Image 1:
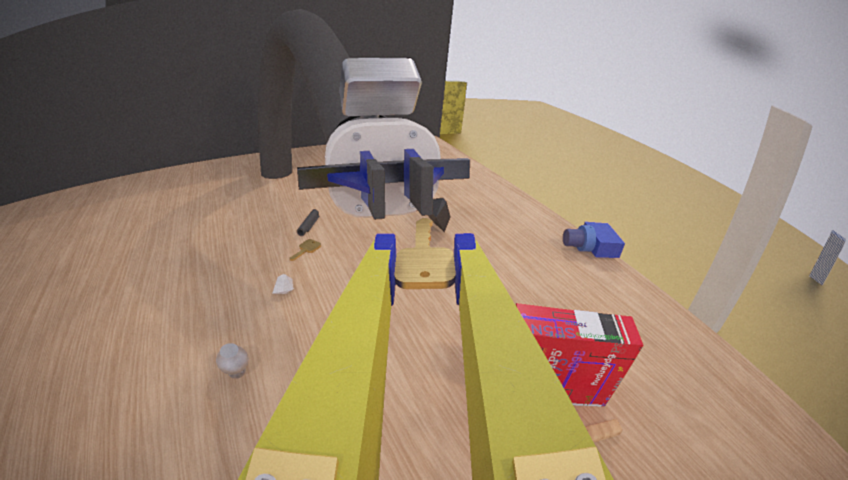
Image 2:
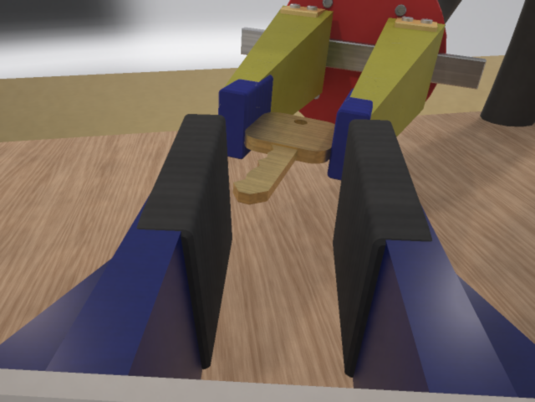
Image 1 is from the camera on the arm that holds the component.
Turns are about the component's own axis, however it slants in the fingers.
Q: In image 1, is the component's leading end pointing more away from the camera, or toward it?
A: away
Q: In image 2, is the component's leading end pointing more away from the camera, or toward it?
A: toward
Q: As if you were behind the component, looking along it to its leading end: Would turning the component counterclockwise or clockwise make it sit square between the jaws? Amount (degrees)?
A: clockwise, 1°
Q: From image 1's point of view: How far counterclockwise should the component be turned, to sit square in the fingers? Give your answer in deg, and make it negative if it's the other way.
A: -1
